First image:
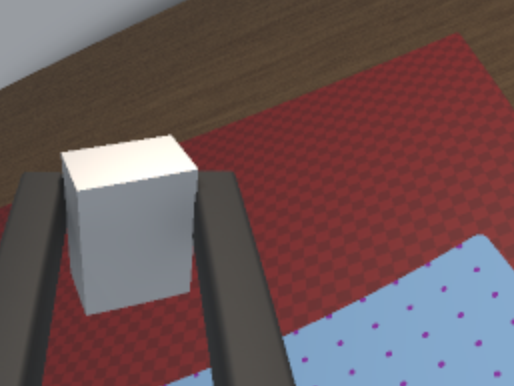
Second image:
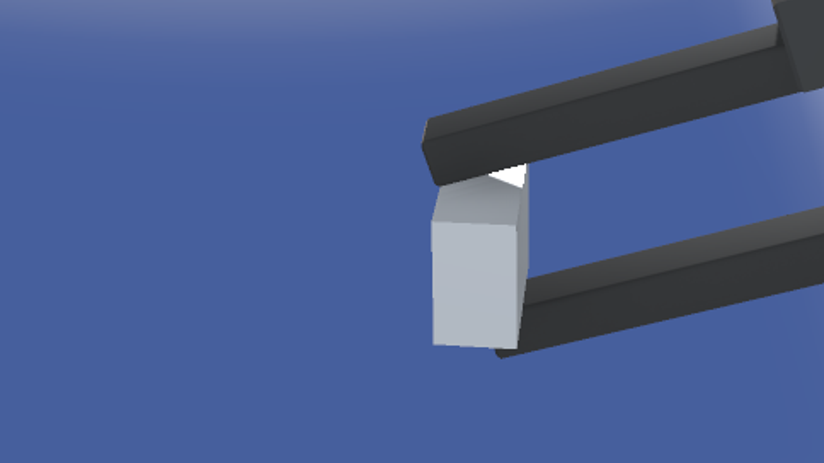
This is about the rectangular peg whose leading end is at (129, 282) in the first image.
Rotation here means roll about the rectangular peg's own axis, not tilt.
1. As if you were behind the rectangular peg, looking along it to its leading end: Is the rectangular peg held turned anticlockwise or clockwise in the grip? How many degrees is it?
18 deg anticlockwise

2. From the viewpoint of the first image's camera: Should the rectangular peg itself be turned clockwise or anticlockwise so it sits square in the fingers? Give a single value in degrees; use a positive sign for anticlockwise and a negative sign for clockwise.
-18

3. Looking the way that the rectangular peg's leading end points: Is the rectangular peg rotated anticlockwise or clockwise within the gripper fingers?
Anticlockwise
